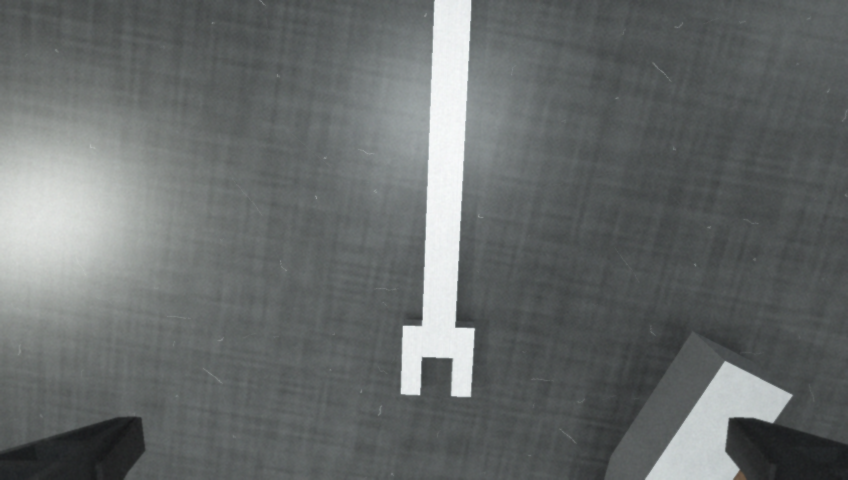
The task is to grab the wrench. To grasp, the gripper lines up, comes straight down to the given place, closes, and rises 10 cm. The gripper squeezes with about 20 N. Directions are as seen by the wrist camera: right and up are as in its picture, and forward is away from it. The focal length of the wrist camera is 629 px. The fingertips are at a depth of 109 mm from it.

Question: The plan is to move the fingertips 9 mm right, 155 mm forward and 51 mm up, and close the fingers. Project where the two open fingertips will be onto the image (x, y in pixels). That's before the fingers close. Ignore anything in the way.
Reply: (328, 199) and (569, 198)

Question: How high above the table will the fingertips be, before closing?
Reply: 2 mm

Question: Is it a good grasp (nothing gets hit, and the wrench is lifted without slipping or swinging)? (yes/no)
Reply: yes
